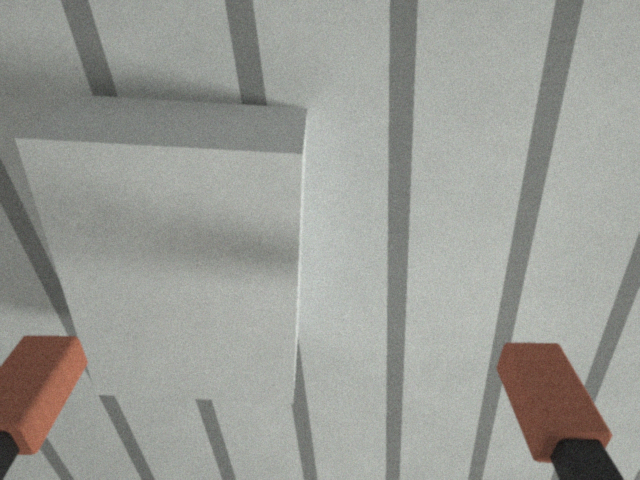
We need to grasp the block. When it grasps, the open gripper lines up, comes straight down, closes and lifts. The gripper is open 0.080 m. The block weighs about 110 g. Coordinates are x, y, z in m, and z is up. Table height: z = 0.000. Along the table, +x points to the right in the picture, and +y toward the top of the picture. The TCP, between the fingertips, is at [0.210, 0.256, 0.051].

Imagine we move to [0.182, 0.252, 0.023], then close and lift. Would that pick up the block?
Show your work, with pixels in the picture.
Open fingertips: [29, 277] and [348, 282]
Their height above the table: 0.023 m
Way in: clear.
The fingers overlap it by 0.007 m from their tips.
Width at the pads: 0.054 m
Once gripped, the pads press on it head-on.
Weight: about 110 g
Center of mass: [195, 260], 0.001 m horizontally from the middle of where it's gripped
The pads can hold that.
Answer: Yes
